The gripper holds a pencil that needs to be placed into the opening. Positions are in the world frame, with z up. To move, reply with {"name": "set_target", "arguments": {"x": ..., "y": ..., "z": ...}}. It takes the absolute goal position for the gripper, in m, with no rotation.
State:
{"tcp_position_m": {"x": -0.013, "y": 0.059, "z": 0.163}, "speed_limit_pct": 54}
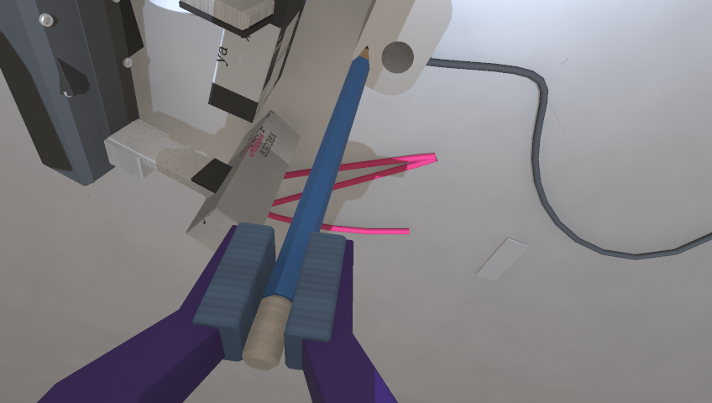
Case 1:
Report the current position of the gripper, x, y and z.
{"x": -0.013, "y": 0.059, "z": 0.163}
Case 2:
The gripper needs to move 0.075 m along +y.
{"name": "set_target", "arguments": {"x": -0.013, "y": 0.134, "z": 0.163}}
